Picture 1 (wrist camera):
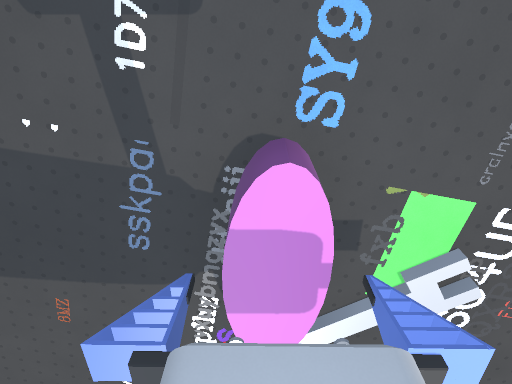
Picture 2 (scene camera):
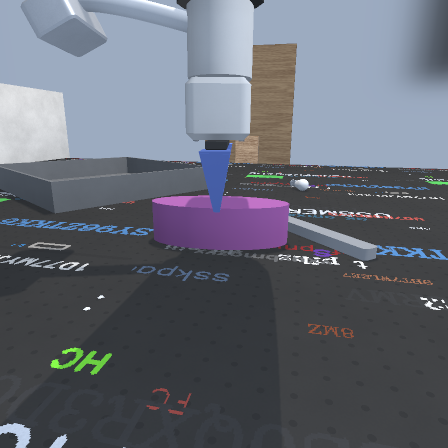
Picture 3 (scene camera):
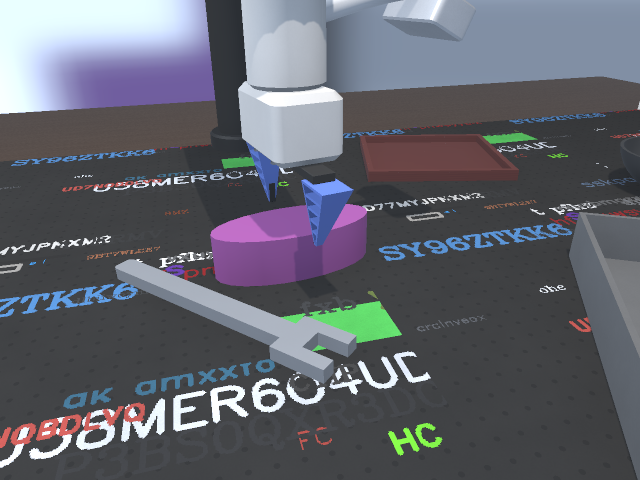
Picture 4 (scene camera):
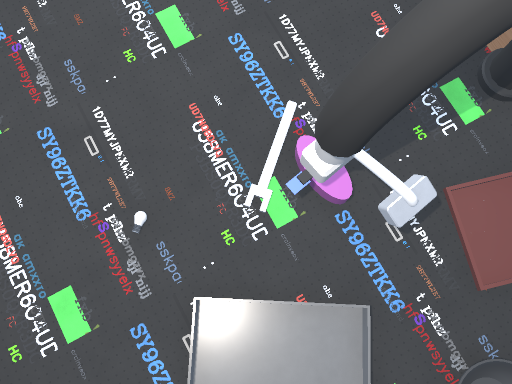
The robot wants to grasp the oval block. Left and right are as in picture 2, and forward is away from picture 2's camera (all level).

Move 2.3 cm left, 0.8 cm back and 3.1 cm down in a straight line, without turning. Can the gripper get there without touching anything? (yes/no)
yes
